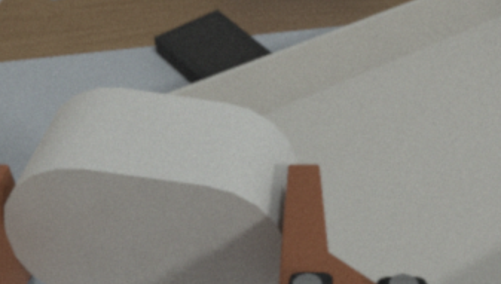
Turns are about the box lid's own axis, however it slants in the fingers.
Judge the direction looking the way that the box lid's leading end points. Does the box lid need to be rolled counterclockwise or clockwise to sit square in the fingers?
counterclockwise
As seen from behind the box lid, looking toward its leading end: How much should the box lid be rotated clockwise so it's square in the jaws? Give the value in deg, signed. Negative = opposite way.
-8.7
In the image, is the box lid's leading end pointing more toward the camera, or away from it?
away
